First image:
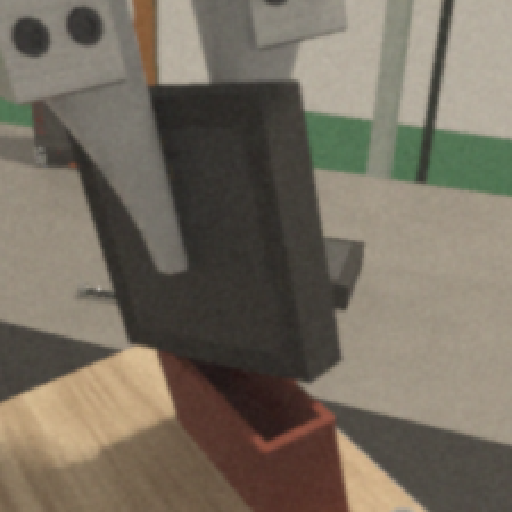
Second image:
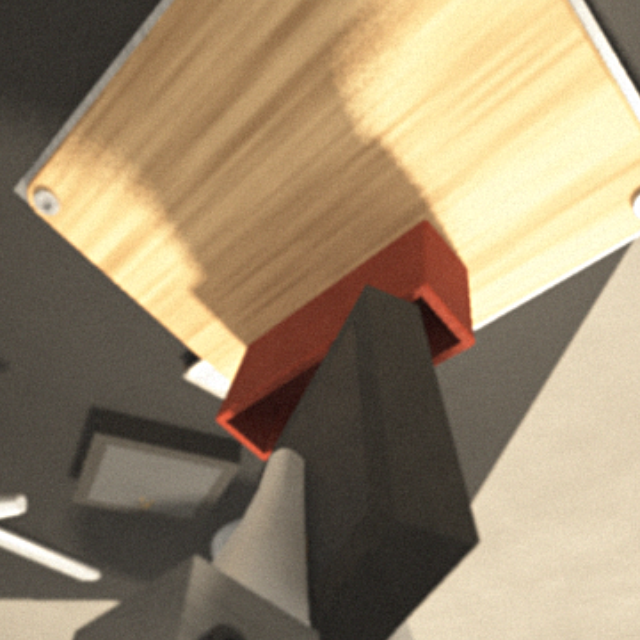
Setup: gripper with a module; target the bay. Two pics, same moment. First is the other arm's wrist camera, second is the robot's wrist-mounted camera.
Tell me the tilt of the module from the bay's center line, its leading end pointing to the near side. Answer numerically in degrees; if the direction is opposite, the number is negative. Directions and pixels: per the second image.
-4

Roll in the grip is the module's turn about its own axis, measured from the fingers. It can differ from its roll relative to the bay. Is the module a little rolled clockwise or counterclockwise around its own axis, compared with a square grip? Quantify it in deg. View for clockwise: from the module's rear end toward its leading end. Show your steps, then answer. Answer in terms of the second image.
Across its leading end, its midline runs from (306, 389) to (353, 406)
Square in the fingers, that would run from (312, 382) to (346, 412)
So it's rolled about 24° counterclockwise
Final answer: counterclockwise, 24°

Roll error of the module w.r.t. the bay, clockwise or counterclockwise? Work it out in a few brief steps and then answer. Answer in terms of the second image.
Across its leading end, its midline runs from (306, 389) to (353, 406)
Matched to the bay, that would run from (312, 382) to (347, 412)
So it's rolled about 23° counterclockwise
Final answer: counterclockwise

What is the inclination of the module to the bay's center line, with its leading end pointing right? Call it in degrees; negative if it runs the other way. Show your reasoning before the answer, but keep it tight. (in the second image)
Leading end at (330, 397)
30 mm back along its center line: (331, 523)
If it were straight, that would be at (301, 527)
The difference has a component of 28.6 px right
At about 6.69 px/mm, that's 28.6 / 6.69 = 4.3 mm
Its rear end leans asin(4.3 / 30) = 8° that way, so its leading end points left
Final answer: -8

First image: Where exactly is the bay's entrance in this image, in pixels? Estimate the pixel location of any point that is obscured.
(232, 368)

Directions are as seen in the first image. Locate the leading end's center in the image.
(229, 353)

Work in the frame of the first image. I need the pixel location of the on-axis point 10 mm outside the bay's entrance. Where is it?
(222, 326)

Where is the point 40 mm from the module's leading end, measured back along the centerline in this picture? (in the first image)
(182, 147)

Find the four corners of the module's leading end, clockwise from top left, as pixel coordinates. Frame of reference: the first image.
(129, 345), (162, 326), (342, 361), (310, 385)

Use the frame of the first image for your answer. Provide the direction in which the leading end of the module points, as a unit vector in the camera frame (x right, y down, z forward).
[0.15, 0.83, 0.54]

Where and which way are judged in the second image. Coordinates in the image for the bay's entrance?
(332, 385)

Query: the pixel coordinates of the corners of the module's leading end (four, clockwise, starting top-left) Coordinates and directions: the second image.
(366, 282), (417, 304), (301, 487), (258, 473)

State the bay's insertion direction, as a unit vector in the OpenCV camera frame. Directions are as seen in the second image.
[0.15, -0.59, 0.79]

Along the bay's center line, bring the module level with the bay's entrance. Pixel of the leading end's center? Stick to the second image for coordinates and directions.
(332, 385)

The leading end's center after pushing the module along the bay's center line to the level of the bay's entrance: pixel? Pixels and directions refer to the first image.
(233, 368)
